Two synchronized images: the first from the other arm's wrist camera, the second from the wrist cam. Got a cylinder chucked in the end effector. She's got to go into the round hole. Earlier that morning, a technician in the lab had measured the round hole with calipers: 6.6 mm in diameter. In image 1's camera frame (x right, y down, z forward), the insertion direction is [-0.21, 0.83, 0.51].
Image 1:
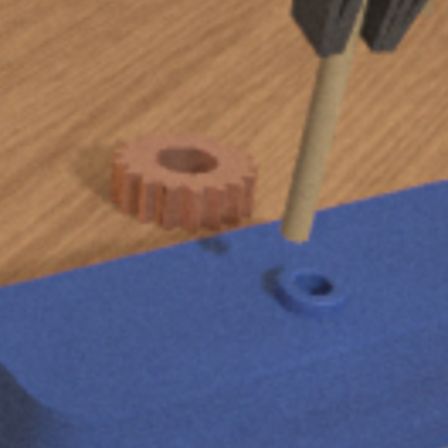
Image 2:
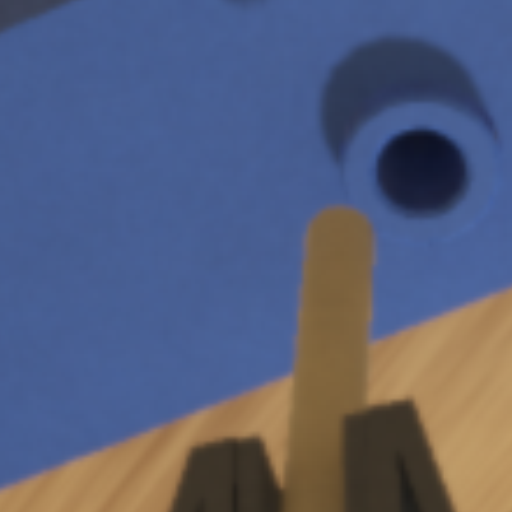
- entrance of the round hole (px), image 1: [313, 282]
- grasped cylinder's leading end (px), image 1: [294, 233]
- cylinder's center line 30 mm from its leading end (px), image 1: [333, 69]
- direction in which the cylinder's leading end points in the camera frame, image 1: [-0.20, 0.84, 0.51]
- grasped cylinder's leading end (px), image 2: [340, 237]
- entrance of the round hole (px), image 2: [420, 172]
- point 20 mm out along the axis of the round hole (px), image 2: [420, 292]
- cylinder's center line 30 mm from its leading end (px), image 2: [326, 439]
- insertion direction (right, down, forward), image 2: [0.04, -0.49, 0.87]
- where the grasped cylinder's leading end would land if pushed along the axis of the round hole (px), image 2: [343, 181]
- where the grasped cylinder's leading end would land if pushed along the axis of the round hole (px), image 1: [281, 283]

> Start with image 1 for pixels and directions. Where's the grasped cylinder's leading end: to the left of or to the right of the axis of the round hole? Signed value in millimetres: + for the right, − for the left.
-5

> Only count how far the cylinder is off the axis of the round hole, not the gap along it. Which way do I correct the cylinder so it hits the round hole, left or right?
right

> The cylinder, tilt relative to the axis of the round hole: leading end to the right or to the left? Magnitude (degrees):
0°

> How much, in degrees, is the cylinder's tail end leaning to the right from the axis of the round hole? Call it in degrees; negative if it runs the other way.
0

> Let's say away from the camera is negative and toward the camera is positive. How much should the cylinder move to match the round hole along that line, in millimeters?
-3 mm

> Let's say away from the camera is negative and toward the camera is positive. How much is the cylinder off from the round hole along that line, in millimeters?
+3 mm

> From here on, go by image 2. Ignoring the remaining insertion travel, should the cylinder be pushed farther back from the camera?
No.
